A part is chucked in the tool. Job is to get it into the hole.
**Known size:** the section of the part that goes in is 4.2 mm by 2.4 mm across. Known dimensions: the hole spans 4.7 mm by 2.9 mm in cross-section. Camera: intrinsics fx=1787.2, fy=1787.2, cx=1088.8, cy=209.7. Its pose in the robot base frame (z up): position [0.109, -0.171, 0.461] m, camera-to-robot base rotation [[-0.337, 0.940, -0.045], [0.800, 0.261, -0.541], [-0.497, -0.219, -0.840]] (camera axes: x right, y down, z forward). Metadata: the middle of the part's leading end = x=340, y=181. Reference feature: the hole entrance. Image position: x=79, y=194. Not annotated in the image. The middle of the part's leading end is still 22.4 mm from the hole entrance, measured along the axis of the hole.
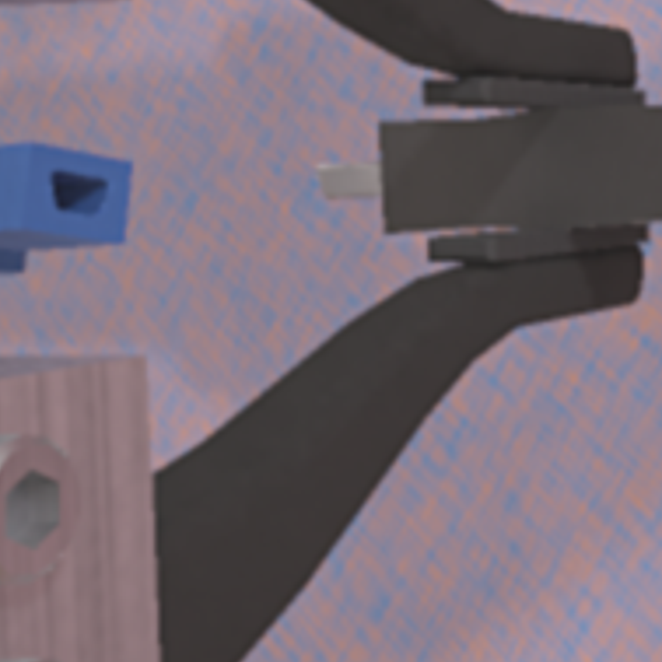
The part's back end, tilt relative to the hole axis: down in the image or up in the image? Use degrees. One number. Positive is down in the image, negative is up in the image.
1.3
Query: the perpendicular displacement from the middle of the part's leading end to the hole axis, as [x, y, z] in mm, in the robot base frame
[0.4, 0.5, 4.2]
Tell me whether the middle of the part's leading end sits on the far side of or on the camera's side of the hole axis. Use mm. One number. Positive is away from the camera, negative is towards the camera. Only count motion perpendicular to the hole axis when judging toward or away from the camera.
4.2
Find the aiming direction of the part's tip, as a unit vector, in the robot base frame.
[0.31, -0.95, 0.04]
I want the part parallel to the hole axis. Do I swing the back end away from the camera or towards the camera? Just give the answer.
Away
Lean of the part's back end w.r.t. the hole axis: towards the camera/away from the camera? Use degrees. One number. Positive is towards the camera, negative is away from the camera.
2.8
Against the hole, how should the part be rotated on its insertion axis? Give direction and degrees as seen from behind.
Clockwise 11.1°
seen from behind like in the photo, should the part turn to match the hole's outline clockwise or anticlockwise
clockwise
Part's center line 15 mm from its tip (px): x=491, y=173
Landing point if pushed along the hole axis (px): x=131, y=199
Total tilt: 3.1°
